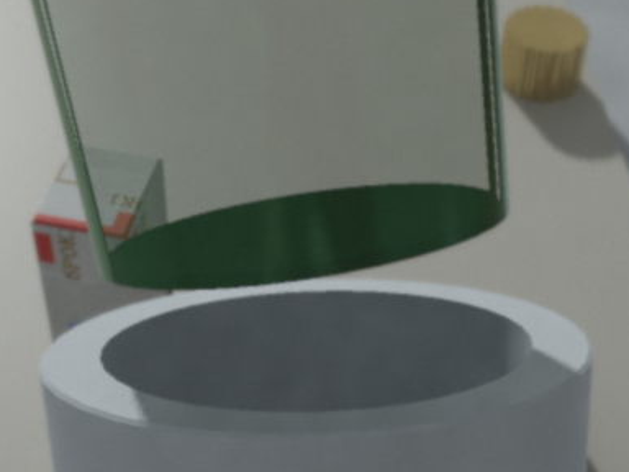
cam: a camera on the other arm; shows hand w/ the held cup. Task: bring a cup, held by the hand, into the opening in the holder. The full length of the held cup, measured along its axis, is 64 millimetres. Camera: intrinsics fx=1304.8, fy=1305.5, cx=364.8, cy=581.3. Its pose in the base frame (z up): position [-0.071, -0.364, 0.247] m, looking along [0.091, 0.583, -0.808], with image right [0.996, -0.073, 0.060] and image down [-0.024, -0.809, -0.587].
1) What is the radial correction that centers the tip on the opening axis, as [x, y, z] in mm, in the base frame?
[1.0, 2.3, -1.2]
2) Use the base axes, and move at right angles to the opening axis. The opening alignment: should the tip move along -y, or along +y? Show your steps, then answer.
Move right ≈ 0.9 mm, along [1.00, -0.02, 0.06]
Move farther from the camera ≈ 2.6 mm, along [0.05, 0.88, -0.47]
y: 0.9 × -0.02 + 2.6 × 0.88 = 2.3 mm
Answer: +y
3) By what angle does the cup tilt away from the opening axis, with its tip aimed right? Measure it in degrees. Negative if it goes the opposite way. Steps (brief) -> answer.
Tip at (303, 235)
10 mm back along its center line: (286, 125)
If it were straight, that would be at (299, 124)
The difference has a component of 12.6 px left
At about 10.92 px/mm, that's 12.6 / 10.92 = 1.2 mm
Its rear end leans asin(1.2 / 10) = 7° that way, so its tip points right
Answer: 7
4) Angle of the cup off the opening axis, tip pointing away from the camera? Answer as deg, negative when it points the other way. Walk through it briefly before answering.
If it were straight, the cup would be seen about 79° from end-on
It's seen about 80° from end-on
Its rear end leans 80 - 79 = 1° farther from the camera, so its tip points closer to the camera
Answer: -1
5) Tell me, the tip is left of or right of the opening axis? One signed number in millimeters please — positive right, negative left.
-0.9
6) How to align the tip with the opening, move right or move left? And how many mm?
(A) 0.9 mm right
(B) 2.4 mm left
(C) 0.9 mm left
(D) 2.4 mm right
A
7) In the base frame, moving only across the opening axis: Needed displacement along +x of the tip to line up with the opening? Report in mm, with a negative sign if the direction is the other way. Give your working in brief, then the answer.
Move right ≈ 0.9 mm, along [1.00, -0.02, 0.06]
Move farther from the camera ≈ 2.6 mm, along [0.05, 0.88, -0.47]
x: 0.9 × 1.0 + 2.6 × 0.05 = 1.0 mm
Answer: 1.0
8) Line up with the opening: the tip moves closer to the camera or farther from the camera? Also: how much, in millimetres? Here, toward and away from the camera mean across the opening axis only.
2.6 mm farther
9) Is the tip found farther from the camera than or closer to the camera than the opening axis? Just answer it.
closer
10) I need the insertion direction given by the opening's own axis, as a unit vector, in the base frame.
[0.04, -0.47, -0.88]
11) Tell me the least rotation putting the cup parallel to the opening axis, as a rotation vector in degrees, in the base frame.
[1, 6, -3]
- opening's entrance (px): (317, 342)
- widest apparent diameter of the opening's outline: 433 px
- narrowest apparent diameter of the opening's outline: 121 px
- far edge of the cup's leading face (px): (303, 200)
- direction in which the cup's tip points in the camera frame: [0.14, 0.89, 0.43]
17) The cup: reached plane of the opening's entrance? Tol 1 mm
no
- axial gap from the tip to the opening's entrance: 11.2 mm
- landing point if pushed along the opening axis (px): (308, 349)
